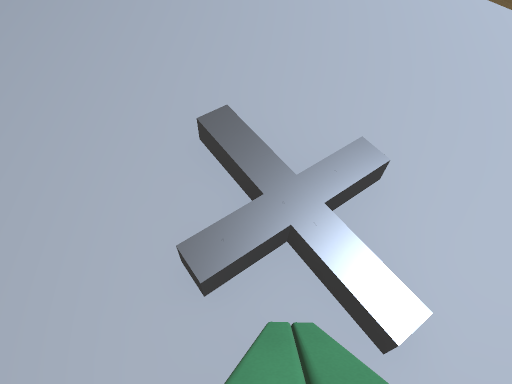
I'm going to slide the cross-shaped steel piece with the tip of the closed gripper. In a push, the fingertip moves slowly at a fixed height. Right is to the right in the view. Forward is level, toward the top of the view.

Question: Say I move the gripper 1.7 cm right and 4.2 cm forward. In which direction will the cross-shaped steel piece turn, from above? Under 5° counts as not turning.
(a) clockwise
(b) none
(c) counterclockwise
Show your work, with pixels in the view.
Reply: The push goes from (290, 333) to (328, 218).
In the view, it goes mostly up.
The center of mass is at (291, 207).
The push's line passes right of the center of mass.
Pushing up, right of the center of mass, turns it counterclockwise.
Answer: c

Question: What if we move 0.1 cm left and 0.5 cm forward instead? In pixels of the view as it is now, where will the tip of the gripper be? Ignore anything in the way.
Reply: (286, 318)

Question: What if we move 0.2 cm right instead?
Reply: (295, 333)

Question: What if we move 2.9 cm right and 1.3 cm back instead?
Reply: (389, 381)
